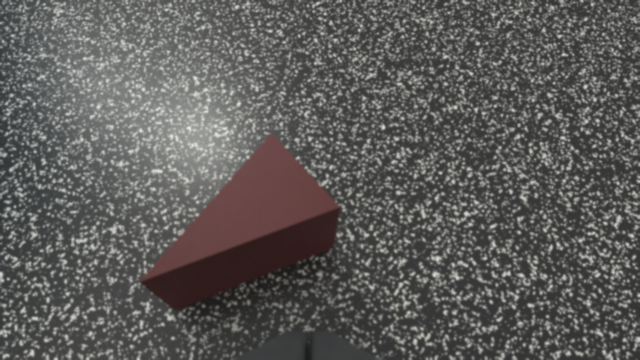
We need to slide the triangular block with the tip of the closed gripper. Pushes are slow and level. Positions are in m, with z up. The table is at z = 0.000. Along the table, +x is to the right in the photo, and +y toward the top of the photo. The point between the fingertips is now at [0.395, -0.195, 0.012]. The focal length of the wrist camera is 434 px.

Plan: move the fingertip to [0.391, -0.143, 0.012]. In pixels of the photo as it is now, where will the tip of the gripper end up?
[299, 197]

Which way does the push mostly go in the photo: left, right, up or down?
up

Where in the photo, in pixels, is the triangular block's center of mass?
[260, 225]

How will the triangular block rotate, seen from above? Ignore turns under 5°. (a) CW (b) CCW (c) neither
b
